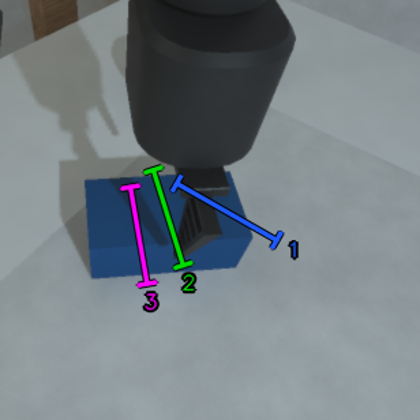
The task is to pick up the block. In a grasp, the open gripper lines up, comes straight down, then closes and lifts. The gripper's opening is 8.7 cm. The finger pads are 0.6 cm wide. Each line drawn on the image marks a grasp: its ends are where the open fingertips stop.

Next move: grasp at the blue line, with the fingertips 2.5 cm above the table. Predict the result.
It slips out as the fingers close.
